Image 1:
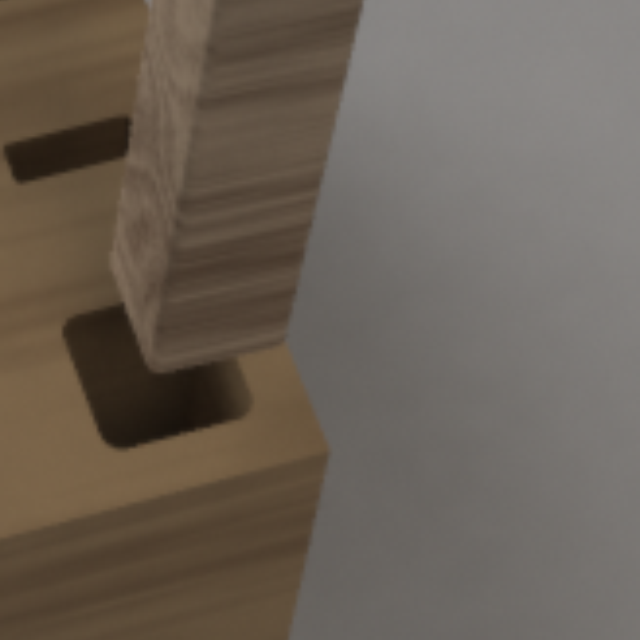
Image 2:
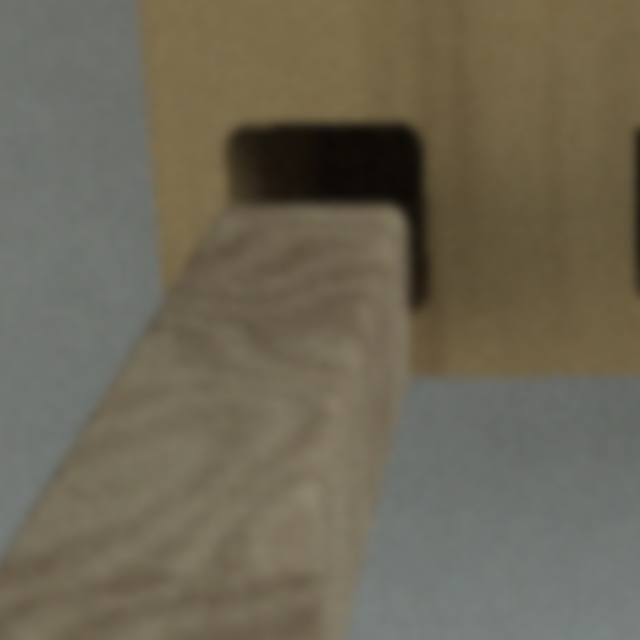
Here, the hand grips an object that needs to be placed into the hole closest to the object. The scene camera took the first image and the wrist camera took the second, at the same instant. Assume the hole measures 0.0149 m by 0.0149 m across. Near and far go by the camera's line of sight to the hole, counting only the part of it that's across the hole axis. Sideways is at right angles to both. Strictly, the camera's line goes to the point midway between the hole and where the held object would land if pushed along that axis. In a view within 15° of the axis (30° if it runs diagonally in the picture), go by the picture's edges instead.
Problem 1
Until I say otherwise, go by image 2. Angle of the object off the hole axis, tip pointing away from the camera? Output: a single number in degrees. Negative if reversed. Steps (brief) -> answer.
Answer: Tip at [312, 298]
50 mm back along its center line: [184, 611]
If it were straight, that would be at [157, 576]
The difference has a component of 18.9 px away from the camera
At about 19.11 px/mm, that's 18.9 / 19.11 = 1.0 mm
Its tail end leans asin(1.0 / 50) = 1° that way, so its tip points toward the camera
Answer: -1
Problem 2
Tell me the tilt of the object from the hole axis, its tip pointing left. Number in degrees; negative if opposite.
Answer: 2
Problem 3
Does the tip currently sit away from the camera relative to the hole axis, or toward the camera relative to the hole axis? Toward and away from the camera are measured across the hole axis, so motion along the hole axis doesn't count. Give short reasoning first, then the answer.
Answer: Image 2: tip at [312, 298], hole at [327, 220]
Image 1: tip at [197, 300], hole at [157, 366]
Let g be the gap along the axis, d the offset away from image 2's camera, and s the offset to the right in image 2
s ≈ 1.9 mm
In image 2 it looks 5.2 mm out along the axis: 0.27 g + 0.96 d - 0.02 s = 5.2
In image 1 it looks 6.5 mm out along the axis: 0.5 g - 0.1 d + 0.86 s = 6.5
Solving: g = 10.2 mm, d = 2.6 mm
Answer: Away
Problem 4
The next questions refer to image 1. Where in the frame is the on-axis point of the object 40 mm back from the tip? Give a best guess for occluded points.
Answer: [248, 36]
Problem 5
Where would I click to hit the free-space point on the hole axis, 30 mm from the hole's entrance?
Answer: [180, 192]
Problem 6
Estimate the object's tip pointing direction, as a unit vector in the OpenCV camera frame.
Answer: [-0.04, 0.56, 0.83]
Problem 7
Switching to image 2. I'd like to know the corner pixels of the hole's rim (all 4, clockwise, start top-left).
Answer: [221, 123], [422, 119], [431, 314], [235, 318]
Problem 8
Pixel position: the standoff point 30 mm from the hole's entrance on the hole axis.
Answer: [258, 333]
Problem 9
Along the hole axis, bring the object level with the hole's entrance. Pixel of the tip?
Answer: [332, 262]
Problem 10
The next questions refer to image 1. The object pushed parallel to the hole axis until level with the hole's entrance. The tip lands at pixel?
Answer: [188, 356]
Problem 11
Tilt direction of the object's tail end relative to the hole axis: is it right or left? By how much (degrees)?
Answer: Right, 1°
